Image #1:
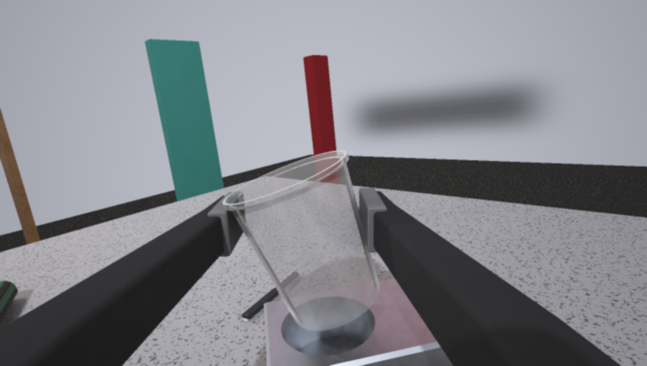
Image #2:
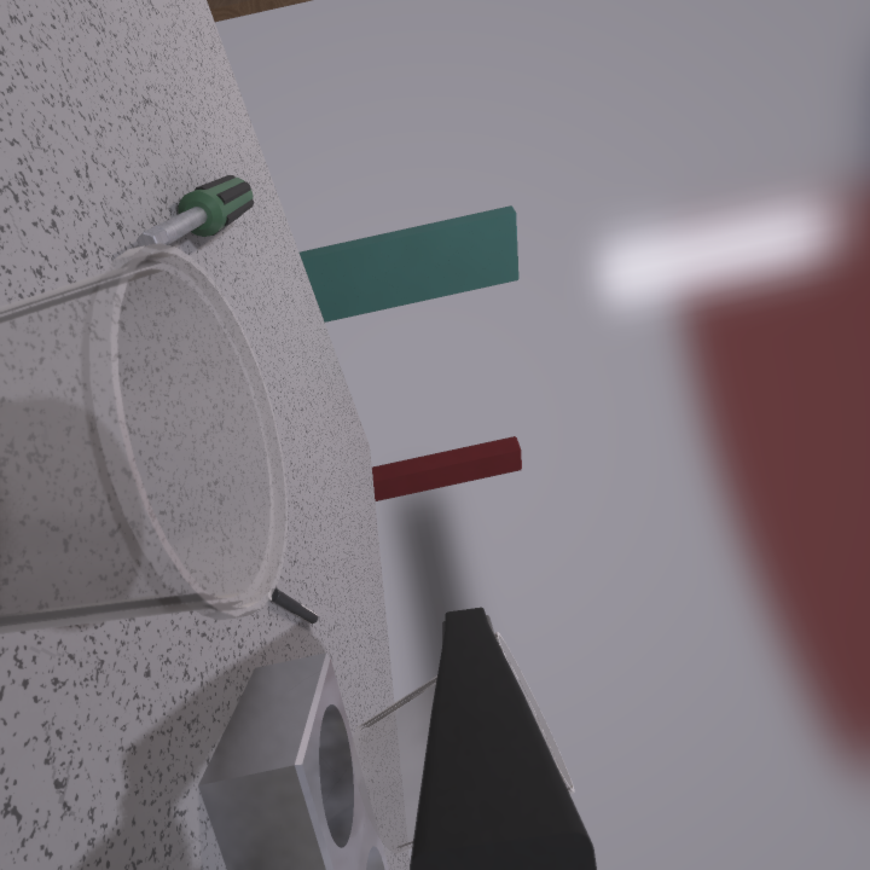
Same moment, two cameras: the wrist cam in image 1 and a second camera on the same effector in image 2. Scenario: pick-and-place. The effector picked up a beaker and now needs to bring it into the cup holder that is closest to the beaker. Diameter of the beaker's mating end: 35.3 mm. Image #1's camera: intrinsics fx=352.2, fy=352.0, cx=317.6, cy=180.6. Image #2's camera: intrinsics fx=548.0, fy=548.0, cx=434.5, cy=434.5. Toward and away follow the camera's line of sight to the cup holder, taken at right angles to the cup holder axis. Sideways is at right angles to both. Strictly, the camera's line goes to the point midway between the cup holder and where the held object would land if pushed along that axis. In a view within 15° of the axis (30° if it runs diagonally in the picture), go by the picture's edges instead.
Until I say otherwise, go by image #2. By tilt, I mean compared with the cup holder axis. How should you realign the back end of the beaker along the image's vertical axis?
Tilt it down
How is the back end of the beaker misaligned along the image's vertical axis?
Tilted up
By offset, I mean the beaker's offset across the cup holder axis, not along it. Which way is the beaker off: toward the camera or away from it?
Toward the camera, 1.3 mm.
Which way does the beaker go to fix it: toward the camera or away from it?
Away from the camera, 1.3 mm.
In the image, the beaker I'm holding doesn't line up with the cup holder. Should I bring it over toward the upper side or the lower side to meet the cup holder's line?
upper
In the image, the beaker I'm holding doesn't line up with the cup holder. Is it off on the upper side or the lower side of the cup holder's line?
lower
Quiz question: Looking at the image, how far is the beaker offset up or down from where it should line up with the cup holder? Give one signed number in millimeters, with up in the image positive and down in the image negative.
-5.9 mm
